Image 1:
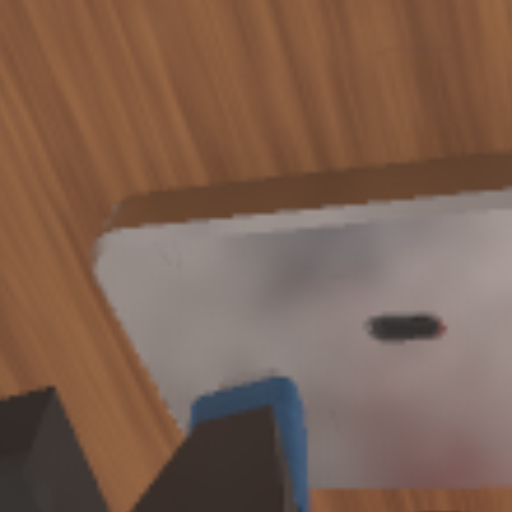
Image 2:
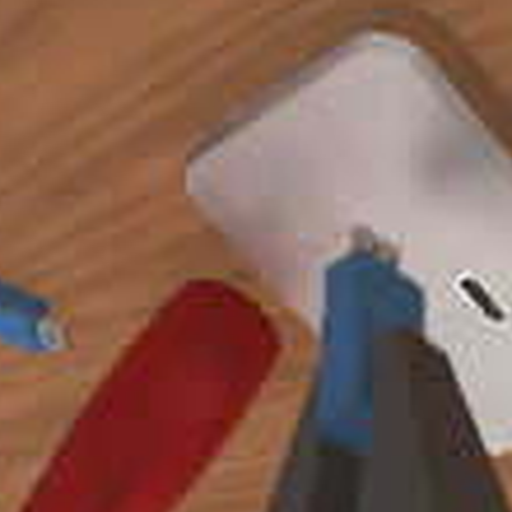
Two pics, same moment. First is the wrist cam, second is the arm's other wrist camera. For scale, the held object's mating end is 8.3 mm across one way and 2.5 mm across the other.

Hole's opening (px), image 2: (483, 299)
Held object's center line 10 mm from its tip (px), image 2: (375, 298)
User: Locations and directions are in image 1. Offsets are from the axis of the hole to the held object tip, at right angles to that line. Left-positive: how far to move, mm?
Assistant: -16.8 mm
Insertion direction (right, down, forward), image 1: [0.25, -0.65, 0.72]
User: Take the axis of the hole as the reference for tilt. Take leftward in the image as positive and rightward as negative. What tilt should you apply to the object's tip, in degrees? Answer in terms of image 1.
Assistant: -10°
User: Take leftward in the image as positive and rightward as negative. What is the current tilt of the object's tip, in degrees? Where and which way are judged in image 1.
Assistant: 10°
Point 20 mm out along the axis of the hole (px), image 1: (375, 450)
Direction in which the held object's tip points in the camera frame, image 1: [0.00, -0.37, 0.93]
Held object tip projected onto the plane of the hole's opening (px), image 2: (401, 202)
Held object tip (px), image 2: (375, 240)
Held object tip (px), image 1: (249, 381)
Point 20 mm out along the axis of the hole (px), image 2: (429, 399)
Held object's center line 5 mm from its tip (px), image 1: (249, 401)
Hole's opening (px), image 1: (405, 327)
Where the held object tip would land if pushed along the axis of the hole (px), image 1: (267, 333)
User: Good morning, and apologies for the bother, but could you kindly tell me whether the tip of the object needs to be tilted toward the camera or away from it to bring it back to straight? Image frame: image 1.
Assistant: Toward
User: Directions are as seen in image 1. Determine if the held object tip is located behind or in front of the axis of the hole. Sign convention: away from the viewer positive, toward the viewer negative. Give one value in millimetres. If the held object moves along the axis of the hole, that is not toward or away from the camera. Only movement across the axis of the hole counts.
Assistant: 8.8
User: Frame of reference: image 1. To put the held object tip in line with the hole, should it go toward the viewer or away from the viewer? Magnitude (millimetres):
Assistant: 8.8 mm toward
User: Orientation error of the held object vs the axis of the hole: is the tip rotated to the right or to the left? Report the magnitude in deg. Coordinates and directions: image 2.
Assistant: 24° left
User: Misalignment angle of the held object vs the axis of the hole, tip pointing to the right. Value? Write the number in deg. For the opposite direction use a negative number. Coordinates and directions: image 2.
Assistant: -24
